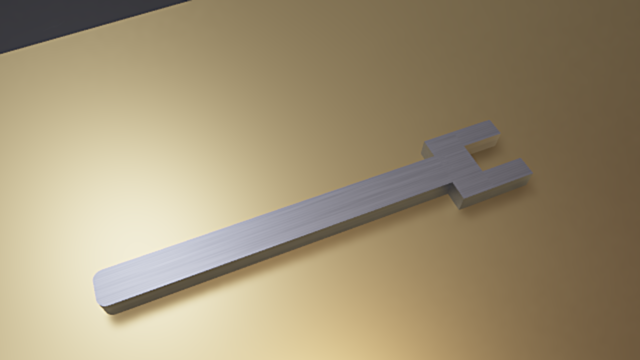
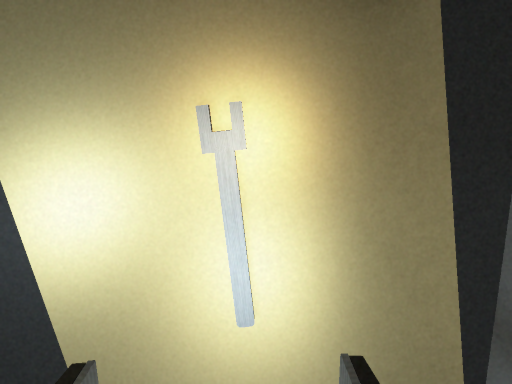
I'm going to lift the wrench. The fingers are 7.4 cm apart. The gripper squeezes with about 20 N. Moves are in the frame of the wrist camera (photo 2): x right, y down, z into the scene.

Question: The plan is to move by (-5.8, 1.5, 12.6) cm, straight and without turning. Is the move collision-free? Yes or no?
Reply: Yes

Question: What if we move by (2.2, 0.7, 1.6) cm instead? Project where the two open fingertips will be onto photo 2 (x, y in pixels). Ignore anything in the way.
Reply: (180, 372) and (389, 366)

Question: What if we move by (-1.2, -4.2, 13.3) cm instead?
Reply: (169, 211) and (275, 209)
